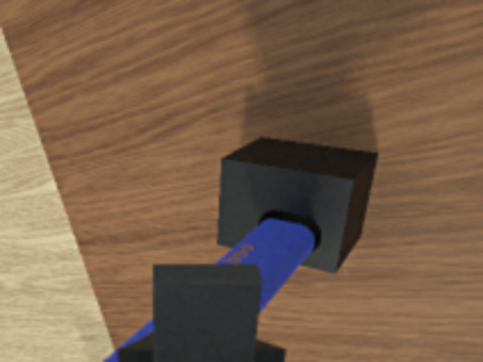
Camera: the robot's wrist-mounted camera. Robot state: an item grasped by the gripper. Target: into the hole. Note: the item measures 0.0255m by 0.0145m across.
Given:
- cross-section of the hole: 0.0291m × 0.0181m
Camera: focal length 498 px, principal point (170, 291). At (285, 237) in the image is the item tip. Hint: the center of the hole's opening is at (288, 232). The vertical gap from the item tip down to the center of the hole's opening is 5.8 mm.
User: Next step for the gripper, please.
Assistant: It's lined up and straight, so guide it straight in.
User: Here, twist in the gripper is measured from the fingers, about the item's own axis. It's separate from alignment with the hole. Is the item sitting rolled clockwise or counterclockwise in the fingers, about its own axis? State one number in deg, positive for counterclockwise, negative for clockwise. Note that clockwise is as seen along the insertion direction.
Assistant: 0
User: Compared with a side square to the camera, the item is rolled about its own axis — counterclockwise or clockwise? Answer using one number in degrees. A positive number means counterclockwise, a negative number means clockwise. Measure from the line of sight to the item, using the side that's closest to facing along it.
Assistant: +34
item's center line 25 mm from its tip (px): (262, 260)
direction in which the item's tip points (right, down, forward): [0.52, -0.44, 0.73]
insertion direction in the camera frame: [0.52, -0.44, 0.73]
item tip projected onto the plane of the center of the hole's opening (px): (290, 233)
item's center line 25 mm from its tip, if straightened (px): (262, 260)
